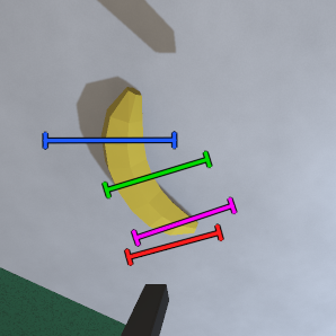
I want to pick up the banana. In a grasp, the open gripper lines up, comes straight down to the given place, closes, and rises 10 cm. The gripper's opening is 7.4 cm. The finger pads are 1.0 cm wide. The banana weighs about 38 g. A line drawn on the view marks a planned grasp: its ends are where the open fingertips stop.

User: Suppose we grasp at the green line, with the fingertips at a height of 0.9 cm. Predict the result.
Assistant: It's held firmly, and lifts cleanly.
